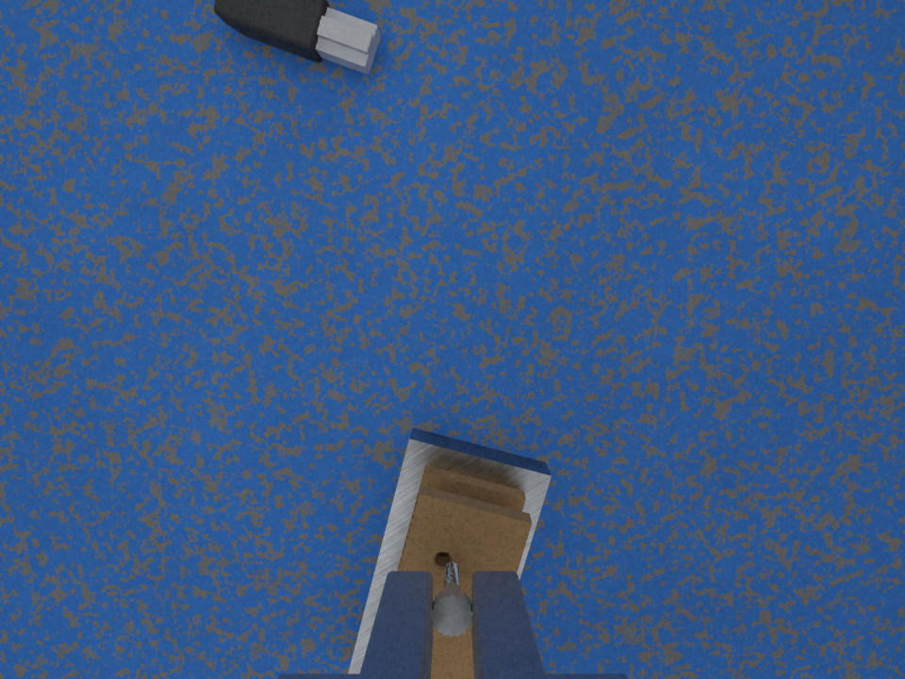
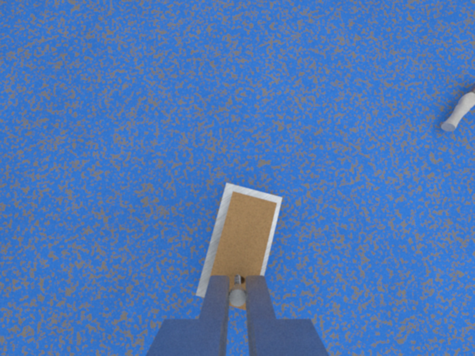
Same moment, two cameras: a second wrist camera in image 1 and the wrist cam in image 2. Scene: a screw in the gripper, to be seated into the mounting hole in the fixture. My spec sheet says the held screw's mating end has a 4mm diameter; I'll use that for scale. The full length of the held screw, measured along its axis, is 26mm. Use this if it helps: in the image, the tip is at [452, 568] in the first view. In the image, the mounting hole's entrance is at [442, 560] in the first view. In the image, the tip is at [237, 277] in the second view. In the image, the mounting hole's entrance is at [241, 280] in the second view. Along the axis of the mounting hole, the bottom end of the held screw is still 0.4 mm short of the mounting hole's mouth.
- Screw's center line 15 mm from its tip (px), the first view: [452, 594]
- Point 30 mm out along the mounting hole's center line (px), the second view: [244, 297]
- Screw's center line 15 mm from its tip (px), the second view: [237, 288]
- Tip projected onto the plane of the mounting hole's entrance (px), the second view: [237, 277]
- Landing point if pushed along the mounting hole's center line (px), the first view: [452, 567]
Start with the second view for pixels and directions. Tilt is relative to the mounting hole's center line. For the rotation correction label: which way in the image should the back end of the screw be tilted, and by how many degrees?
Right, 2°
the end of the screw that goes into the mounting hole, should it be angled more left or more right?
left
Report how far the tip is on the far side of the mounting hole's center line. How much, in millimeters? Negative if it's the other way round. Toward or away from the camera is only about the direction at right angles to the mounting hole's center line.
-2
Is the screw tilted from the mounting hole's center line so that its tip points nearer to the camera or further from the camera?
Nearer
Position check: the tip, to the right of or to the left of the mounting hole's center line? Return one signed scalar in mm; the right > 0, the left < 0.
-2
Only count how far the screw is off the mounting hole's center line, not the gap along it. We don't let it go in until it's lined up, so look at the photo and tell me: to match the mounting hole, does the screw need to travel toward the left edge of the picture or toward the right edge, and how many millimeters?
Toward the right edge, 2 mm
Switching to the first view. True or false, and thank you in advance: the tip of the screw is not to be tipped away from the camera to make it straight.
True
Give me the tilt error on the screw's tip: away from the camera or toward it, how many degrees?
Away from the camera, 8°
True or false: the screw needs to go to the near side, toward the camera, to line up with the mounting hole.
True
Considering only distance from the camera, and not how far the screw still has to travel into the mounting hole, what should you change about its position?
Move it closer to the camera
